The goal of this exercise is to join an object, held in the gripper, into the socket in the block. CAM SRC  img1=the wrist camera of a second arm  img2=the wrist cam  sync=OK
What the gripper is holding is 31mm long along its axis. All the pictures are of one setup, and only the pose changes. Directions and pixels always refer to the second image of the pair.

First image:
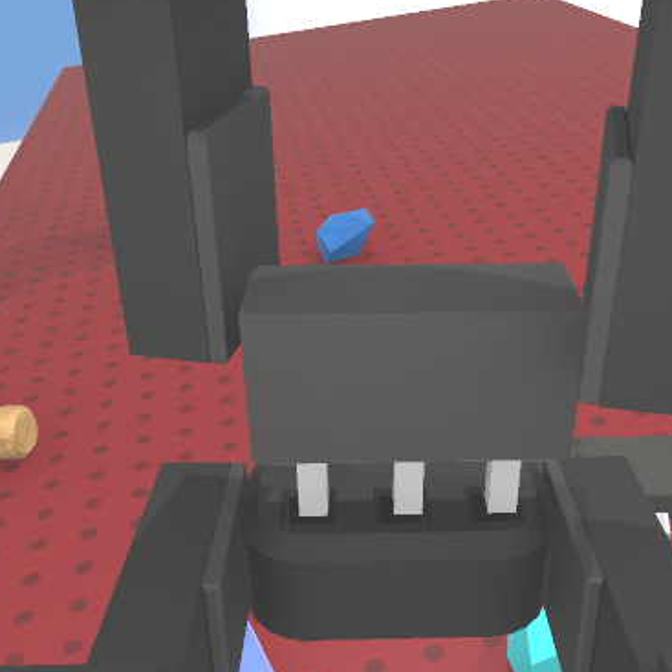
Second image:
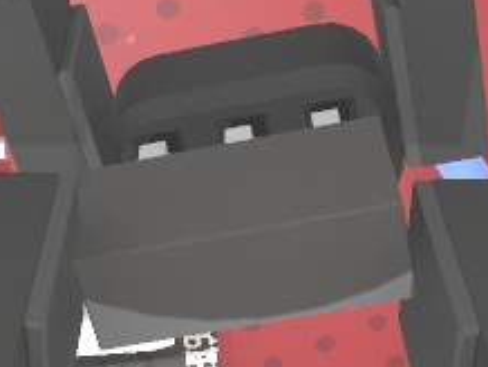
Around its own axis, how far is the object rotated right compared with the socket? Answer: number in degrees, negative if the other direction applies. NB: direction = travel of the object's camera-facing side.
0
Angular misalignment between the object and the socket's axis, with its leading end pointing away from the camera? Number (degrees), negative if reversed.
0
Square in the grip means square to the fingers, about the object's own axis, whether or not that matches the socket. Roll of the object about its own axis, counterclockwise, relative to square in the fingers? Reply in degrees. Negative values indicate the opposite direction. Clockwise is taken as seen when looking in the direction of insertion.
13
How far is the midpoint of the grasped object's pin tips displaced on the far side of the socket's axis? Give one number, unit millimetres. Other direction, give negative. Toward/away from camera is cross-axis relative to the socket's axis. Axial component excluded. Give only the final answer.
-0.2
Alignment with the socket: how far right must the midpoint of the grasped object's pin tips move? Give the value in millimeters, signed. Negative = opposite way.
0.8
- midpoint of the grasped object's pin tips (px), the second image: (240, 138)
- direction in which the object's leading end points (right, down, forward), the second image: [0.01, -0.42, 0.91]

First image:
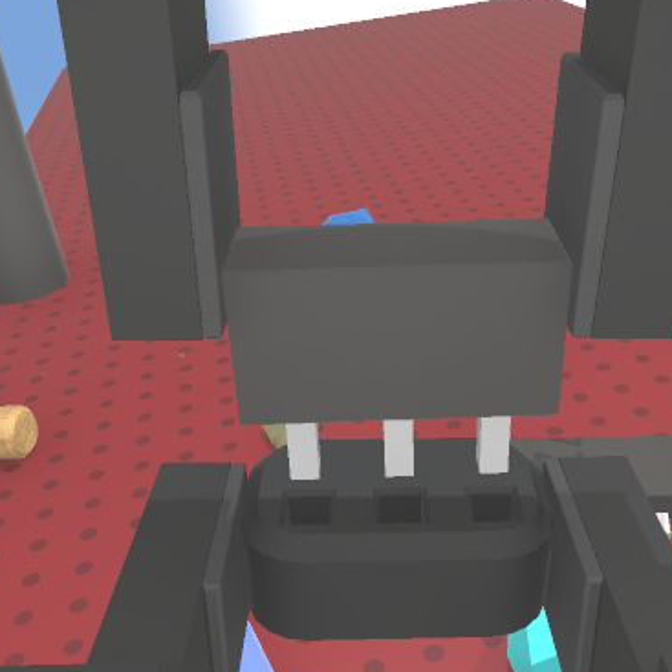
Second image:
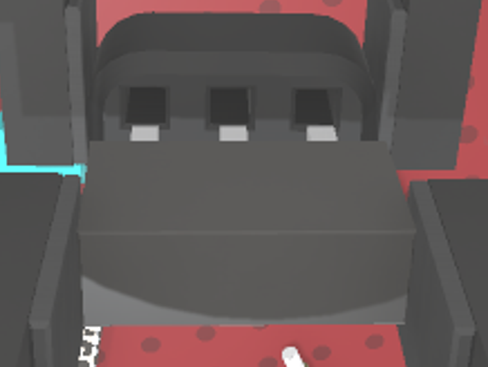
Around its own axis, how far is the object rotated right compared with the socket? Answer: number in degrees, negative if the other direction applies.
0
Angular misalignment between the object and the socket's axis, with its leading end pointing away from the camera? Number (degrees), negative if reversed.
0
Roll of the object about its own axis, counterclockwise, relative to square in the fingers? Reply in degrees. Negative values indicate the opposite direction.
0
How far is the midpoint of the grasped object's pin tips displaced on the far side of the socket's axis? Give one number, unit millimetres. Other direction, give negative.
2.1
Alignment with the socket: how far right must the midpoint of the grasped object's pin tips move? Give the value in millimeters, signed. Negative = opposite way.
-0.1
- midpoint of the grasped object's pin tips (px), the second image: (232, 137)
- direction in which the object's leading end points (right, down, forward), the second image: [-0.03, -0.42, 0.91]

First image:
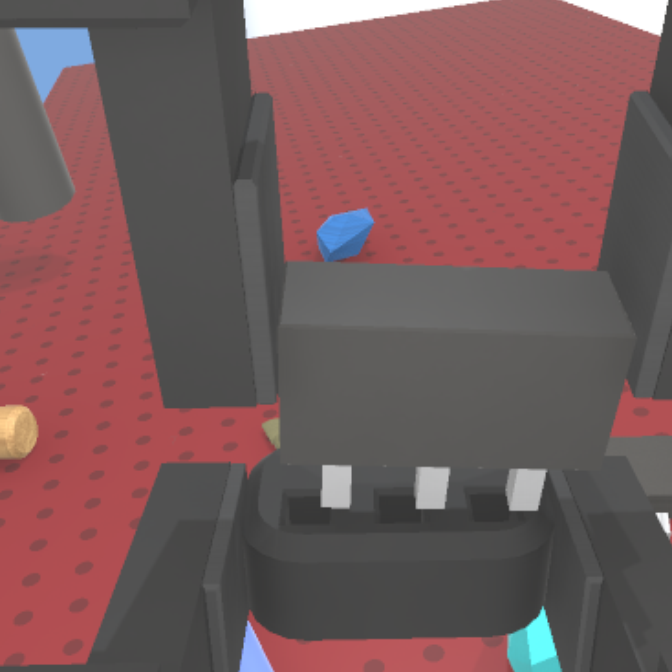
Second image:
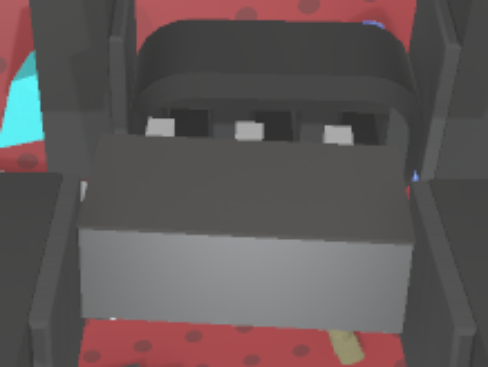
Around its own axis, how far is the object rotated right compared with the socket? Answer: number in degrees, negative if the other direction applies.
0
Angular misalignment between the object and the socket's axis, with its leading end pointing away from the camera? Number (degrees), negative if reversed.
7
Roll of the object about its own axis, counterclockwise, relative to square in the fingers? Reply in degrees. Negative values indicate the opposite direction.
0
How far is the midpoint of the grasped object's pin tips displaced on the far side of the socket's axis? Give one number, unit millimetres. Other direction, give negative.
-0.5
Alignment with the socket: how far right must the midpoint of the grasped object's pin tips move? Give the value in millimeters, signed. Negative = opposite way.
3.6
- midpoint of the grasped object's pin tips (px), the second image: (249, 133)
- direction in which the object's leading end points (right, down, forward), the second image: [0.06, -0.45, 0.89]

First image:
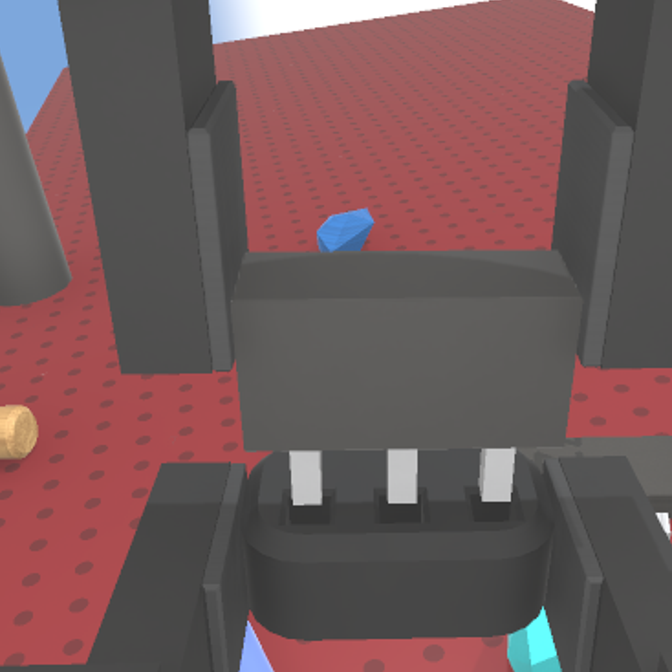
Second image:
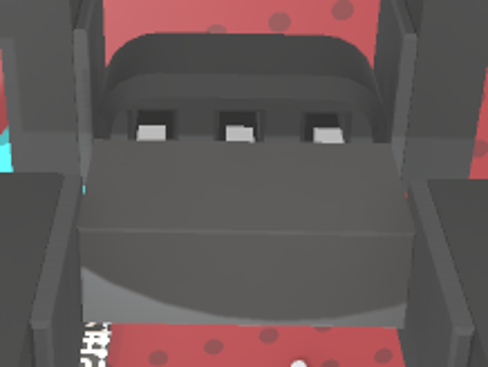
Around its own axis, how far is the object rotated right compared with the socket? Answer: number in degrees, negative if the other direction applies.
0
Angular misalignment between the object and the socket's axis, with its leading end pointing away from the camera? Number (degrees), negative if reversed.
0
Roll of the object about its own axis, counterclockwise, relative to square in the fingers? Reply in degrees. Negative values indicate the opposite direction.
0
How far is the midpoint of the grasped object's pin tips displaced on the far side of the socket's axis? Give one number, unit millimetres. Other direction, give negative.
0.0
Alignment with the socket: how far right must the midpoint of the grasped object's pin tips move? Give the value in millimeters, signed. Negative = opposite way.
0.0
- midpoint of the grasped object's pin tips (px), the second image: (239, 138)
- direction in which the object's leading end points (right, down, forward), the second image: [0.01, -0.42, 0.91]

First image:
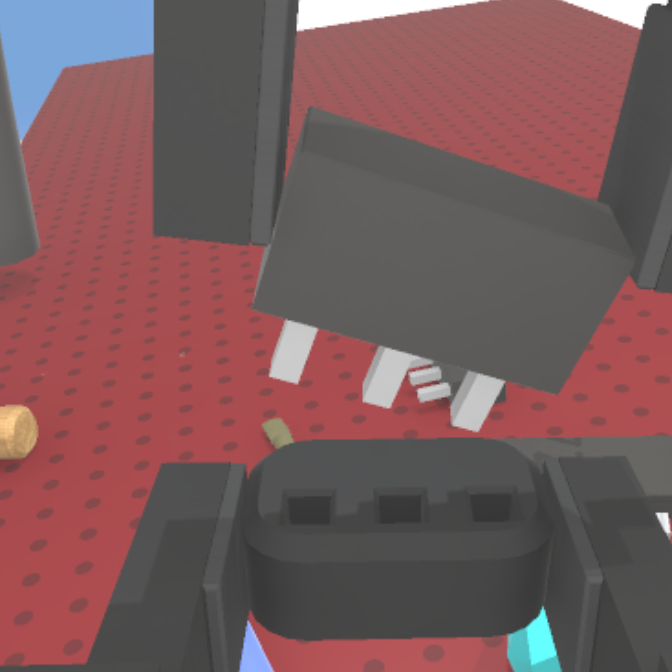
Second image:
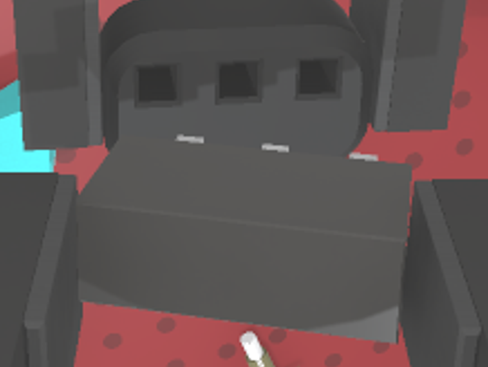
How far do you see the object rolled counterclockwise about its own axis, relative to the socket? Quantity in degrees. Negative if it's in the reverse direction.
0
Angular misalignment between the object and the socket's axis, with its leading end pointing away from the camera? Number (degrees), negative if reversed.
12
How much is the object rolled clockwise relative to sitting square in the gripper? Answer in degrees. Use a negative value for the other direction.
0
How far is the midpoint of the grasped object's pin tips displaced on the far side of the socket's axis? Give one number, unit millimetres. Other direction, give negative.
5.7
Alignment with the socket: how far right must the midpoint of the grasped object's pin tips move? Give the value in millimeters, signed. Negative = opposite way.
-1.4
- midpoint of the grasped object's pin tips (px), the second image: (275, 157)
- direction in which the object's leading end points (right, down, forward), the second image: [0.21, -0.30, 0.93]
